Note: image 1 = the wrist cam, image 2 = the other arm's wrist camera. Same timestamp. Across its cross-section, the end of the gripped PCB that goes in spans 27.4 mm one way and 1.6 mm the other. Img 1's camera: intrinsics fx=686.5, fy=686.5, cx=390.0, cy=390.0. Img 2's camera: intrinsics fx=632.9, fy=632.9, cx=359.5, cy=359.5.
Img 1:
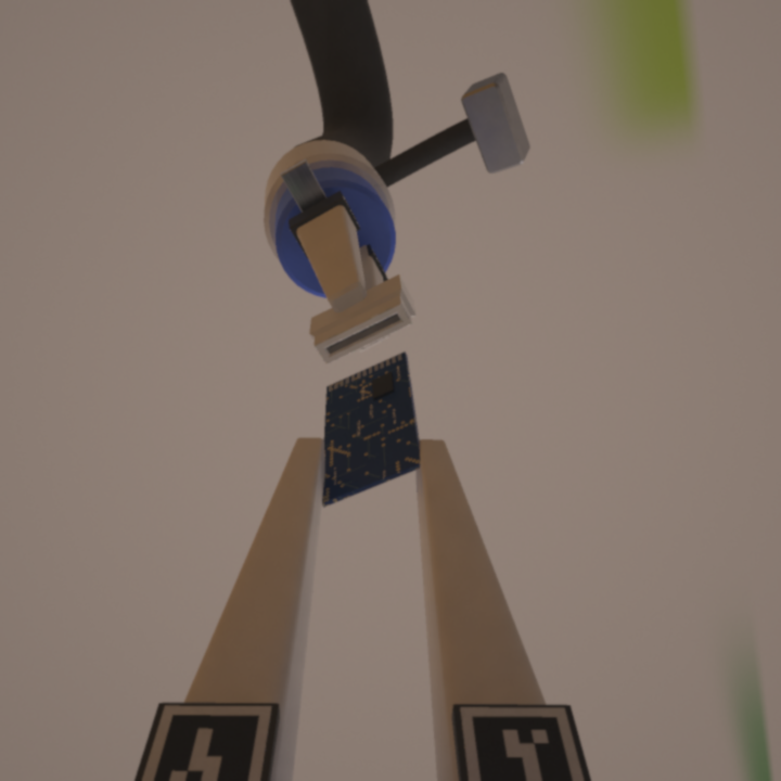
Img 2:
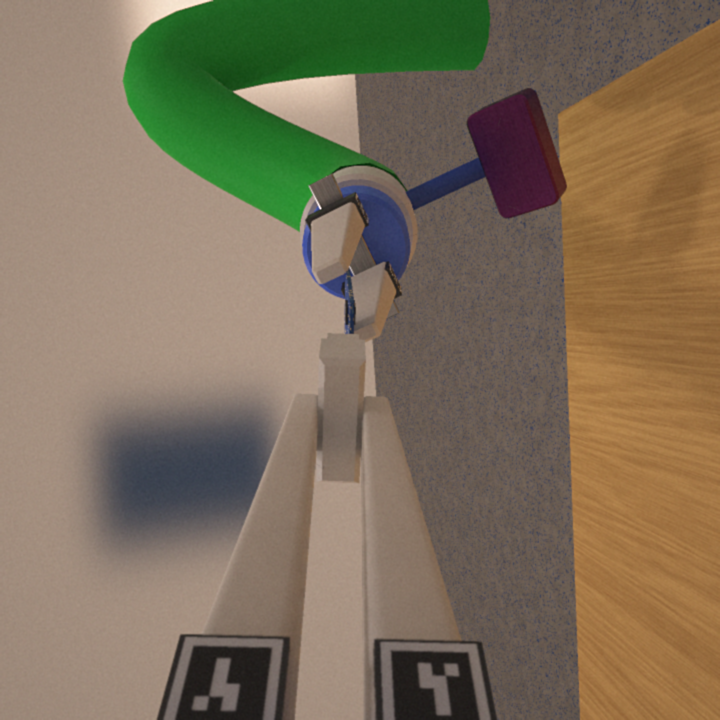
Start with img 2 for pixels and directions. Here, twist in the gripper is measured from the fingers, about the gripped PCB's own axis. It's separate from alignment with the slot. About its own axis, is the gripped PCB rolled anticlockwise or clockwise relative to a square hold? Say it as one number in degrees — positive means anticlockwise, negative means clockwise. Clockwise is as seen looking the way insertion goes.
28

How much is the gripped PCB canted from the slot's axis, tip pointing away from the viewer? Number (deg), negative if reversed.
-1

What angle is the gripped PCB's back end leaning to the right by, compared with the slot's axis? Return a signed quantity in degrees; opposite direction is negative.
-2

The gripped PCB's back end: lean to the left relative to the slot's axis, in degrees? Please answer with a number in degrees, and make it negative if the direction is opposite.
2

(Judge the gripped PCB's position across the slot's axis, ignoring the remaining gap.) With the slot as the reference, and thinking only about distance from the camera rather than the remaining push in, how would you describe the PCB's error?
Closer to the camera than the target

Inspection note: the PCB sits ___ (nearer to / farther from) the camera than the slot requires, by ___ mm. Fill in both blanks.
Nearer to, 2 mm

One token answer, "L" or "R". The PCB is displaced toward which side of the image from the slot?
R

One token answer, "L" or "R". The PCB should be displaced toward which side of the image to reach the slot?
L
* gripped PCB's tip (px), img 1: (366, 370)
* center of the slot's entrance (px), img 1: (363, 334)
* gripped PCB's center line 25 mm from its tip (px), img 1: (368, 416)
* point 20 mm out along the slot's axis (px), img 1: (363, 361)
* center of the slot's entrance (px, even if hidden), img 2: (341, 387)
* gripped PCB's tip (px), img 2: (351, 341)
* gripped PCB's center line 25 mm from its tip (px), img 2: (348, 318)
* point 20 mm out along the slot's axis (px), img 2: (342, 361)
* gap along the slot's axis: 33 mm
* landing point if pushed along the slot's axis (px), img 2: (351, 380)
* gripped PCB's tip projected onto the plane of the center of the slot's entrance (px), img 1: (364, 325)
